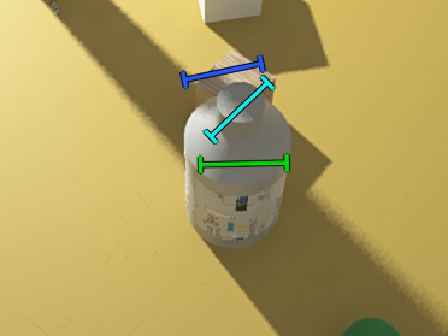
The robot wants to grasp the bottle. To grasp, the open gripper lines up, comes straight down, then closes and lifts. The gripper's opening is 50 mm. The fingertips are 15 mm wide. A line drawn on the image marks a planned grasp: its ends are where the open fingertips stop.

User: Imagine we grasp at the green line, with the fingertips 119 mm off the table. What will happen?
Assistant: The fingers miss it, and close on air.
